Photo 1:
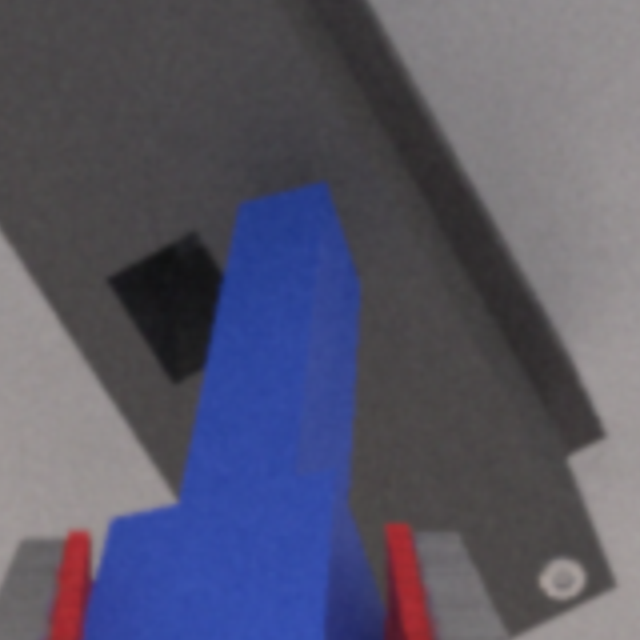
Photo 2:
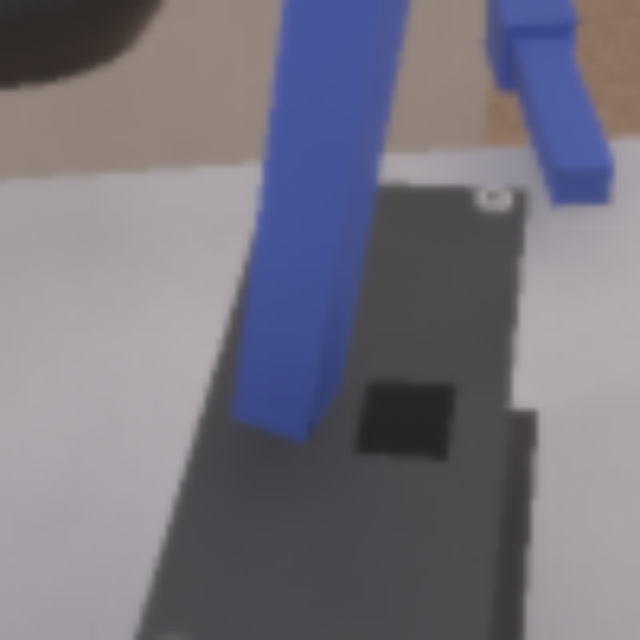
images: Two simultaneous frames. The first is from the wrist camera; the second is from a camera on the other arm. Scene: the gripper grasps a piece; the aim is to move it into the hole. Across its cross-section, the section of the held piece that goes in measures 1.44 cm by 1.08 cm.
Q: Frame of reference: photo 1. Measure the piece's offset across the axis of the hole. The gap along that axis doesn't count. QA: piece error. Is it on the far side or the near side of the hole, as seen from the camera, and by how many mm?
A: Near side, 8.5 mm
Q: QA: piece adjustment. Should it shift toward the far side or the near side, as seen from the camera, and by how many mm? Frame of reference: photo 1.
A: Far side, 8.5 mm
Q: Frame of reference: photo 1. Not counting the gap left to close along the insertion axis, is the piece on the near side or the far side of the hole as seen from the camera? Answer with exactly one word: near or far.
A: near
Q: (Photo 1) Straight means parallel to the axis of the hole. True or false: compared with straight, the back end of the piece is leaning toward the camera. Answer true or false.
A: false
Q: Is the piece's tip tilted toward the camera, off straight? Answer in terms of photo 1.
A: Yes.
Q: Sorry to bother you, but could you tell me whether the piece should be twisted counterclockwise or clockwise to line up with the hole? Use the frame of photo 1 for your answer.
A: Counterclockwise
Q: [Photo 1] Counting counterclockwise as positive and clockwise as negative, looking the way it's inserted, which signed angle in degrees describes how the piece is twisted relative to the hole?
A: -12°
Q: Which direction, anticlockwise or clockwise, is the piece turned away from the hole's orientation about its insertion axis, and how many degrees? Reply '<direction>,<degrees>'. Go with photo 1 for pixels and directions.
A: clockwise,12
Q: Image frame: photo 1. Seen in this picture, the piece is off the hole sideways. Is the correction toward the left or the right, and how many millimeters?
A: Toward the left, 14.4 mm
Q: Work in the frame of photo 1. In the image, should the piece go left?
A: Yes
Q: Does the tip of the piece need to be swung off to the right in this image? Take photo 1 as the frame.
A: No.
